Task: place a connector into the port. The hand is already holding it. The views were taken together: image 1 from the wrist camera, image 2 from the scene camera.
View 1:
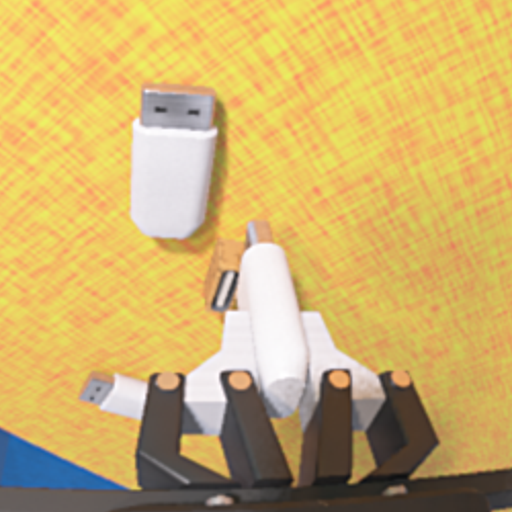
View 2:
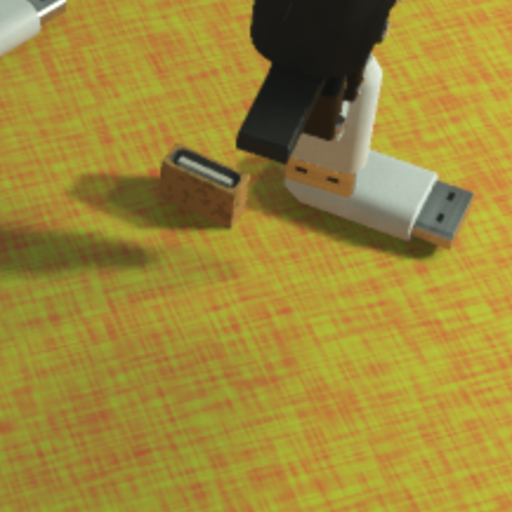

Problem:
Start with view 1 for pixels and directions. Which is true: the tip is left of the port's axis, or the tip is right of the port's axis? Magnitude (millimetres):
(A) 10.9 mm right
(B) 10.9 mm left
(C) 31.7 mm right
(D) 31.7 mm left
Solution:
A

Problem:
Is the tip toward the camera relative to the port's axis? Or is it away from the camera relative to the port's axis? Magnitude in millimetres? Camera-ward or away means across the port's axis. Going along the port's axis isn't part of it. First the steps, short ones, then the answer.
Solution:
View 1: tip at (254, 247), port at (225, 291)
View 2: tip at (318, 179), port at (205, 168)
Let g be the gap along the axis, d the offset away from view 1's camera, and s the offset to the right in view 1
s ≈ 10.9 mm
In view 1 it looks -12.1 mm out along the axis: 0.72 g + 0.69 d - 0.03 s = -12.1
In view 2 it looks 31.4 mm across the axis (right is positive): -1.0 d - 0.09 s = 31.4
Solving: g = 14.7 mm, d = -32.4 mm
Final answer: Toward, 32.4 mm

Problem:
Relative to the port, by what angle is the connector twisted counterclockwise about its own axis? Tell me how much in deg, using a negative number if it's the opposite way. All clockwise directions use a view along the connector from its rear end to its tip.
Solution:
9
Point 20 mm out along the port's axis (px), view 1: (228, 335)
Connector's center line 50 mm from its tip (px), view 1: (280, 393)
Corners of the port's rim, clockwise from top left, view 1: (223, 269), (242, 272), (227, 312), (209, 310)
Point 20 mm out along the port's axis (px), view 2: (210, 119)
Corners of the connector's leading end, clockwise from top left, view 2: (287, 160), (358, 183), (351, 199), (279, 176)
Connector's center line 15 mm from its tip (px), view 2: (324, 143)
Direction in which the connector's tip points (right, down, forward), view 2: [-0.05, 0.69, 0.72]
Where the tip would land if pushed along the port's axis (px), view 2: (313, 215)
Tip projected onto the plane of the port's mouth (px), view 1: (250, 216)
